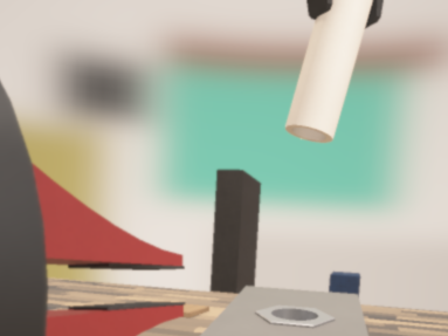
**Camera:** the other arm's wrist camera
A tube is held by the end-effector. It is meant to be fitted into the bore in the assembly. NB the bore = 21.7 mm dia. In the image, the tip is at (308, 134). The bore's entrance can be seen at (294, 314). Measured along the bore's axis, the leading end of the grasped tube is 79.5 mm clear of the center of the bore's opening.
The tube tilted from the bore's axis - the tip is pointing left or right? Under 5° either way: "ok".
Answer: Left

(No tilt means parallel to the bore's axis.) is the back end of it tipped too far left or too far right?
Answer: right

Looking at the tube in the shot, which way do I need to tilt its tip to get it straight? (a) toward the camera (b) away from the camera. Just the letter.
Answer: b

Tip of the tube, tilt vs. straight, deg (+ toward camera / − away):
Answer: 9.0°

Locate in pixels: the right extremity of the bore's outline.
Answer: (318, 316)

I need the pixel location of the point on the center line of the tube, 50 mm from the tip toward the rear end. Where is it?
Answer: (341, 17)

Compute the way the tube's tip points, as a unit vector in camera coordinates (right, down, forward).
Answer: [-0.27, 0.96, 0.06]

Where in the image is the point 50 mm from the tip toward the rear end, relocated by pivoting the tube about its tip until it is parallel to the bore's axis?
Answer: (316, 7)

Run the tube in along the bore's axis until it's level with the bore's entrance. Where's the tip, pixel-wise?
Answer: (297, 313)

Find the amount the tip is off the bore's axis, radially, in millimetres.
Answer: 1.5 mm

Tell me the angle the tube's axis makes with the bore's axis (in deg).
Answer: 15.2°
